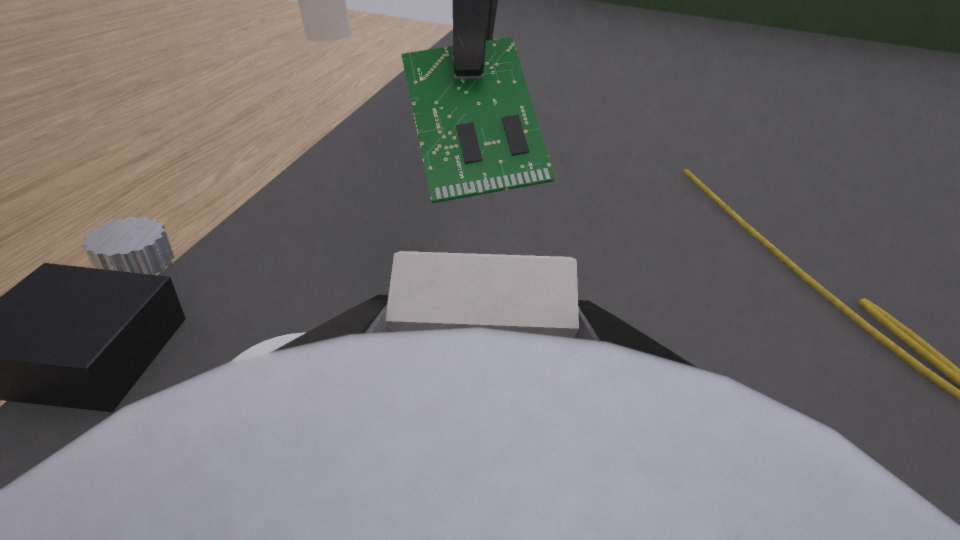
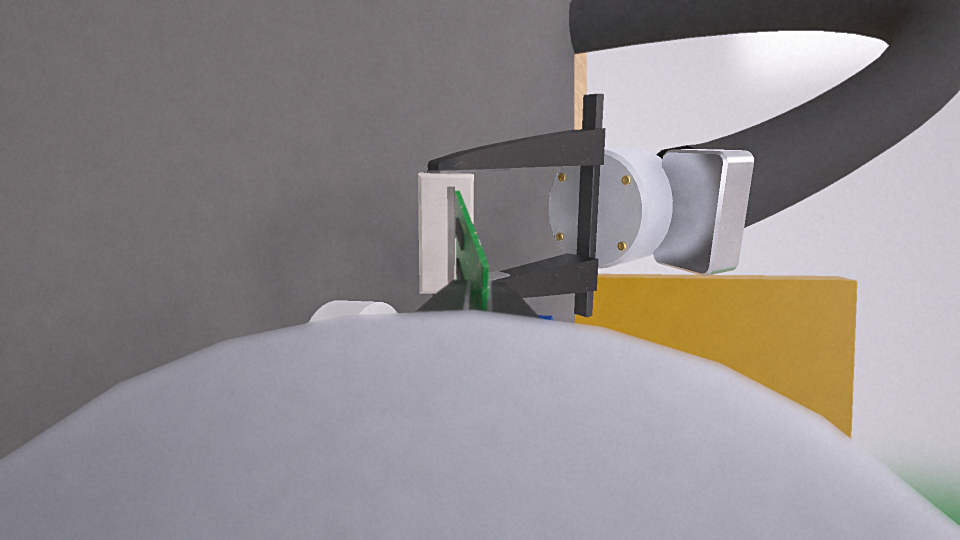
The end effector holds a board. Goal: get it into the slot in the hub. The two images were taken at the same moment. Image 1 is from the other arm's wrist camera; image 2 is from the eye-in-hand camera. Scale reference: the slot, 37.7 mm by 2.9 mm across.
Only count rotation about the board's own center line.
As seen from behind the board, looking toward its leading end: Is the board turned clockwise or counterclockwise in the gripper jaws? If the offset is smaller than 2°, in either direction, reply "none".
none
